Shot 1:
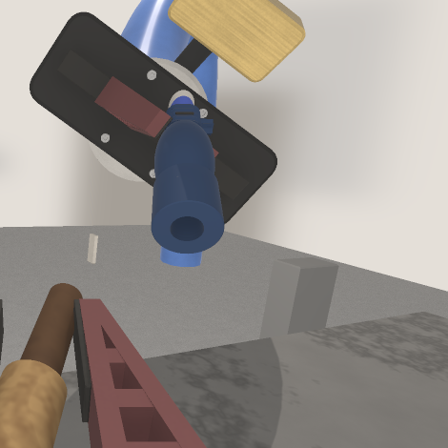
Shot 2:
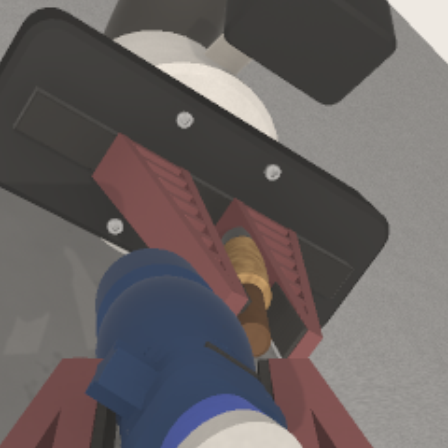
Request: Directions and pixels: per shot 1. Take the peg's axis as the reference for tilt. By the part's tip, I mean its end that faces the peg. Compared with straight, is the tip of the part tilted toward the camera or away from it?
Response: The tip is tilted 13.0° away from the camera.
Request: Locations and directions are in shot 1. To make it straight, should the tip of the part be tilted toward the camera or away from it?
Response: The tip should be tilted 13.0° toward the camera.
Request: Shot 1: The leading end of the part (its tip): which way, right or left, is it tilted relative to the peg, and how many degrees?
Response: Right, 1.8°
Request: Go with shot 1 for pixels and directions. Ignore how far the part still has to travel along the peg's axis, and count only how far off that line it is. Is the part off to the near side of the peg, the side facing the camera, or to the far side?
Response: near
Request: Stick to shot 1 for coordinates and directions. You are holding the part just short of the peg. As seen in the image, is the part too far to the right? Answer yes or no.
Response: Yes
